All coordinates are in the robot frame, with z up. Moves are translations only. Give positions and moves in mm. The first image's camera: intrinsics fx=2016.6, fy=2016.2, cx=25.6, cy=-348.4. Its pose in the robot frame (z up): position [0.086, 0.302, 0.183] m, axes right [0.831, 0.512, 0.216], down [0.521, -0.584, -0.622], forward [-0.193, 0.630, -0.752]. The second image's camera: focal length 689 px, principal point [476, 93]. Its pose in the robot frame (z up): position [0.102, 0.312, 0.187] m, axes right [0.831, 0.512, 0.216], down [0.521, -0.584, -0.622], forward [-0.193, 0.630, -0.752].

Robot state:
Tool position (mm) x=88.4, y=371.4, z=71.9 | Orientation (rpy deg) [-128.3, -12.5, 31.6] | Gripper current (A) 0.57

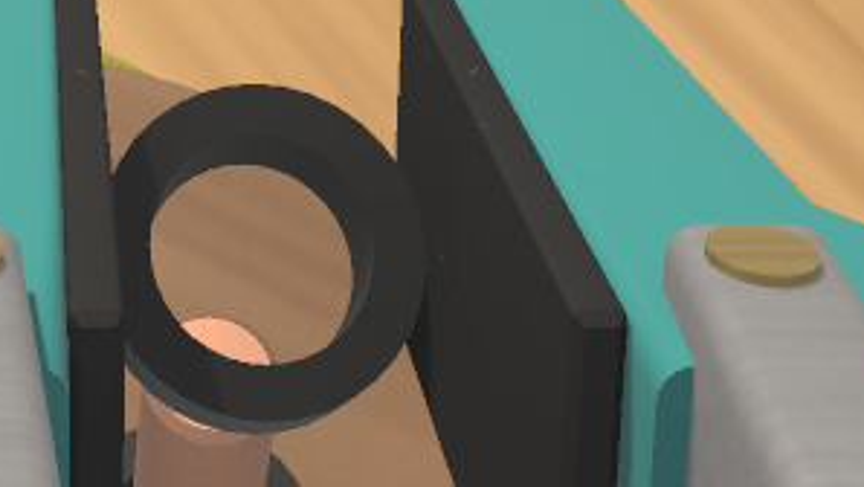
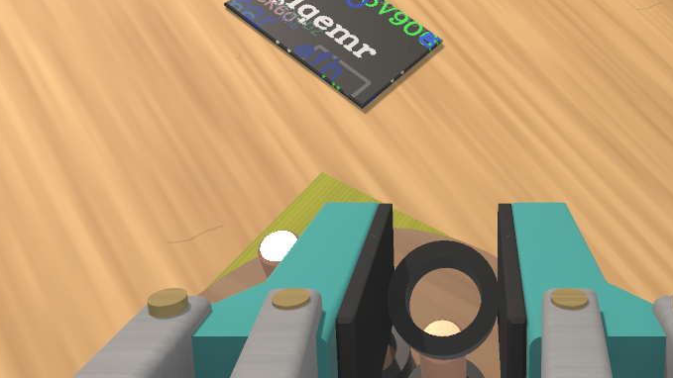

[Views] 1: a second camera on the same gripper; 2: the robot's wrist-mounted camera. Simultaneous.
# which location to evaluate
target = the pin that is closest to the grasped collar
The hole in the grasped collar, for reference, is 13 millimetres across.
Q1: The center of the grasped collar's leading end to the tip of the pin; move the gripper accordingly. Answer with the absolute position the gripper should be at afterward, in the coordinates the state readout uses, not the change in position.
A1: x=90.6, y=371.4, z=57.8
